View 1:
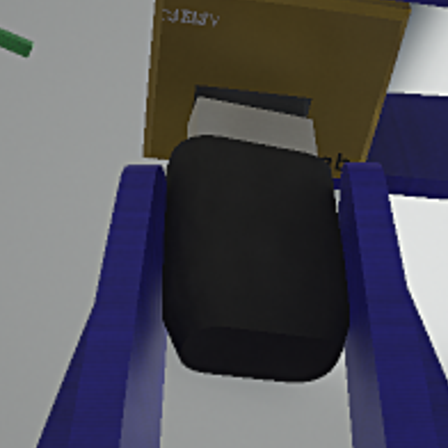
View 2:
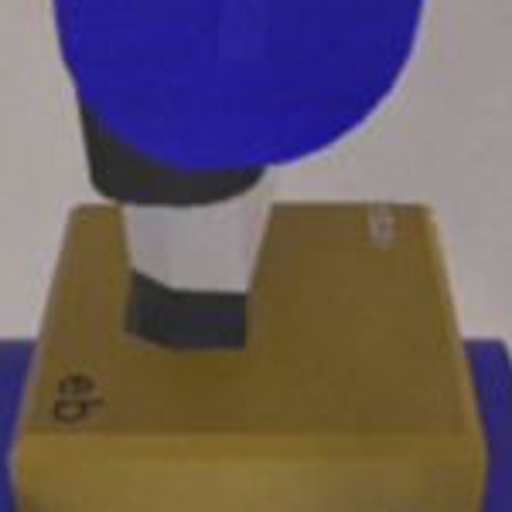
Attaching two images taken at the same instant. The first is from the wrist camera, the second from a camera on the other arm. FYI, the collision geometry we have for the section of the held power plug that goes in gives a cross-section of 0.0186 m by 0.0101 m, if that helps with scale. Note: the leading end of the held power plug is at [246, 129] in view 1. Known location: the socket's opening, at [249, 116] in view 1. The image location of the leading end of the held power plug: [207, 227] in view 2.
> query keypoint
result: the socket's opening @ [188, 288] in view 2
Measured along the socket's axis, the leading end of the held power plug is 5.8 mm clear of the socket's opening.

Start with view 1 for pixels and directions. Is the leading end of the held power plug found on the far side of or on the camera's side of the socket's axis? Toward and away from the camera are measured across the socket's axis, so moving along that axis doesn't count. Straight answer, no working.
Camera's side
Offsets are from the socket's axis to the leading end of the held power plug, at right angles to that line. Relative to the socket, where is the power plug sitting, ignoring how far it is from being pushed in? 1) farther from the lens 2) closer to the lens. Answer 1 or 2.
2
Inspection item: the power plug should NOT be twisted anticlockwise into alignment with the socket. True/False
False
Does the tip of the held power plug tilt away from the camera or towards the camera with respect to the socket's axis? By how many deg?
Towards, 4°
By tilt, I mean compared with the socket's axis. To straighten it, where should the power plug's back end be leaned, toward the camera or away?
It should be leaned toward the camera.
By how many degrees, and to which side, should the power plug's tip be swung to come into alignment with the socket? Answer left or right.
3 degrees, right
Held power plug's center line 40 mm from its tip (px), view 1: [260, 345]
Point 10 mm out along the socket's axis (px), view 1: [249, 156]
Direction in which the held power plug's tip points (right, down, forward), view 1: [-0.09, -0.77, 0.64]
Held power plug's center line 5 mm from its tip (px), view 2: [201, 178]
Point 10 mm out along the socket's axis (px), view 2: [184, 188]
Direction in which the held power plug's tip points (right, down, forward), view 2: [0.06, 0.73, 0.68]
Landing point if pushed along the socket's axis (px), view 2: [208, 283]
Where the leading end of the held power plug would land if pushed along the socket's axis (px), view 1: [246, 107]
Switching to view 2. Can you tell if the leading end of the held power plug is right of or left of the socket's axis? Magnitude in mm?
Right, 2 mm
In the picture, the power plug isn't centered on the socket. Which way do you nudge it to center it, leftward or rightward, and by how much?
Leftward, 2 mm
